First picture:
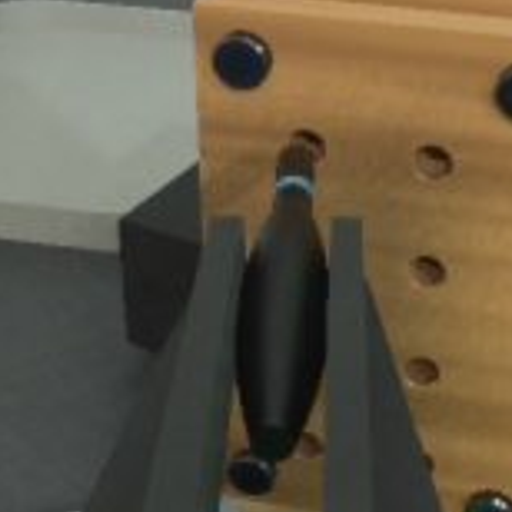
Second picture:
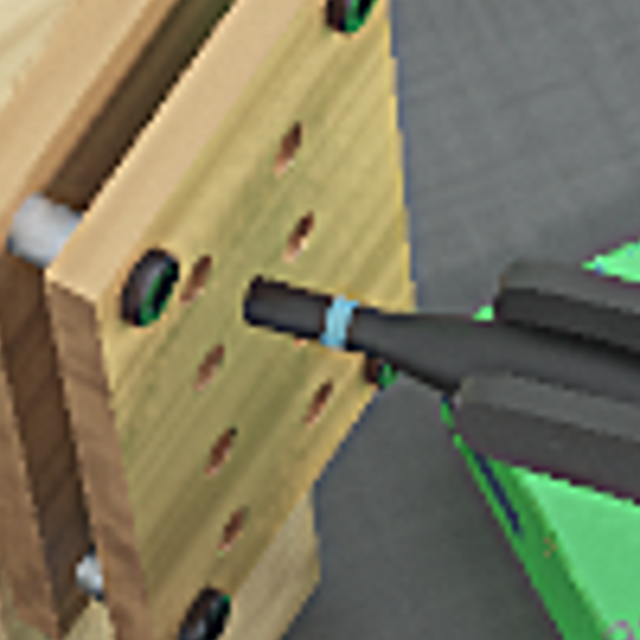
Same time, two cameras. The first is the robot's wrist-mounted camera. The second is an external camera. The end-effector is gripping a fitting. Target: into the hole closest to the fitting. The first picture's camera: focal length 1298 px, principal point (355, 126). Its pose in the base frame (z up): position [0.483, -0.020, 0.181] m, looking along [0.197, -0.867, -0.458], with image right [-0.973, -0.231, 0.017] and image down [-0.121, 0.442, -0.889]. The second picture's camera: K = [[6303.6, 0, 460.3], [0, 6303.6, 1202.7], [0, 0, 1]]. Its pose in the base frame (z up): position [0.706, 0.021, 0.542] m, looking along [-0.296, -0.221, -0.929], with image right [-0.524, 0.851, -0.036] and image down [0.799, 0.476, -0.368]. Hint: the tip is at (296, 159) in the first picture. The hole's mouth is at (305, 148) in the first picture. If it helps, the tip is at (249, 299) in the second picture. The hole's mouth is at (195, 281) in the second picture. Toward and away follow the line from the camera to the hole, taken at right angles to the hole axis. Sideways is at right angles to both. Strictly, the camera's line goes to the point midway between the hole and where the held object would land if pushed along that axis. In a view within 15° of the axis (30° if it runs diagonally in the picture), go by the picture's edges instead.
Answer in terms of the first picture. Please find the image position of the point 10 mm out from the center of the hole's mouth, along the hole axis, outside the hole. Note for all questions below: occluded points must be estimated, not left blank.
(280, 193)
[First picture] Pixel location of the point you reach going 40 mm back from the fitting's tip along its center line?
(275, 412)
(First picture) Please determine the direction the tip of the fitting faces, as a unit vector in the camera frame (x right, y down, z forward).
[0.00, -0.46, 0.89]
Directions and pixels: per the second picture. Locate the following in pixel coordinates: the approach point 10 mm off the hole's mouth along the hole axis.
(305, 338)
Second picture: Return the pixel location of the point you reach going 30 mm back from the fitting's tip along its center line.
(620, 399)
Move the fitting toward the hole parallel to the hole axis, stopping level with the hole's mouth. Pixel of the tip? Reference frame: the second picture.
(196, 271)
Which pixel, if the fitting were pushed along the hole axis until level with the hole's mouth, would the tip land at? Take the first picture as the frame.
(308, 138)
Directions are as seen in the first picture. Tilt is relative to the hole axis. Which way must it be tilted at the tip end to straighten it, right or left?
right
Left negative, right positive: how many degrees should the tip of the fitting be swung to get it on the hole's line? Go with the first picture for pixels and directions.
12°
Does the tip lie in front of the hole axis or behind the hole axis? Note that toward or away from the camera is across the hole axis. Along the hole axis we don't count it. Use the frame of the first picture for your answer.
In front
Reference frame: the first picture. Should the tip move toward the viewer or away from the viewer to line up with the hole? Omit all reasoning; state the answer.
Away
